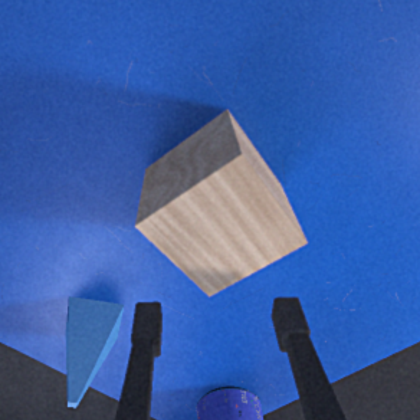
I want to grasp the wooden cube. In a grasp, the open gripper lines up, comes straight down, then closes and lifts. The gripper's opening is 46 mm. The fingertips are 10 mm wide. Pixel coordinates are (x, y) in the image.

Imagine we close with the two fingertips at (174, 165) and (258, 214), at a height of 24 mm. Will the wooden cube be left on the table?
Yes.
